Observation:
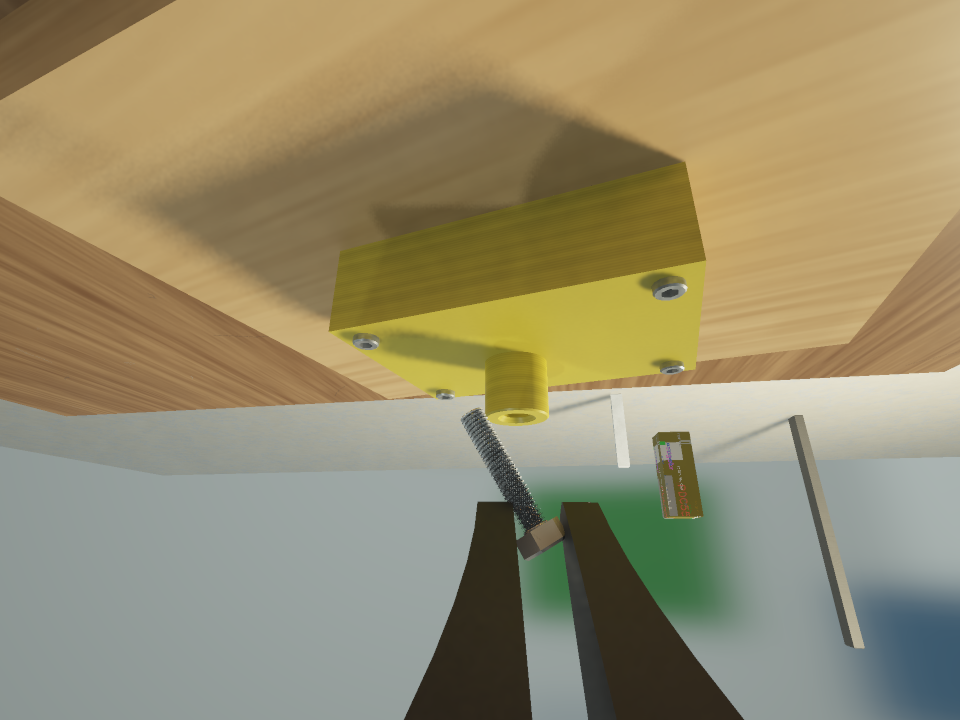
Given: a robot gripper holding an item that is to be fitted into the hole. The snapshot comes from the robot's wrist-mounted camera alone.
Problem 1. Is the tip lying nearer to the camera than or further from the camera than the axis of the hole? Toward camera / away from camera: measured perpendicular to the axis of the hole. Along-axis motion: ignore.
nearer
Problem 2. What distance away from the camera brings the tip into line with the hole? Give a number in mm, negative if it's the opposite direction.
17
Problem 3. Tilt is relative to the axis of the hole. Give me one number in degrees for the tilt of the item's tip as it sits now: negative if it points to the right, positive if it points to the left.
+29.4°
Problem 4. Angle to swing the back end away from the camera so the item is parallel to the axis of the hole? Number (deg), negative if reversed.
1.1
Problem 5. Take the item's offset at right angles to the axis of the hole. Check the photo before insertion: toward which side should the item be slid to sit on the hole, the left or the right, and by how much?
The right, 10 mm
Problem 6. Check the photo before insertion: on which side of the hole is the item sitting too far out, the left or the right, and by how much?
The left, 10 mm
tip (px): [471, 414]
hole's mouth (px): [516, 418]
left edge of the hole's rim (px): [502, 418]
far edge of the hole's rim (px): [516, 422]
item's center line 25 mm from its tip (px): [539, 534]
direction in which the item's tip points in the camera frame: [-0.48, -0.80, 0.36]
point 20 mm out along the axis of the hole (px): [519, 510]
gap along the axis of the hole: 4 mm
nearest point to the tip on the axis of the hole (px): [517, 433]
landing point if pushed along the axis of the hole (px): [471, 396]
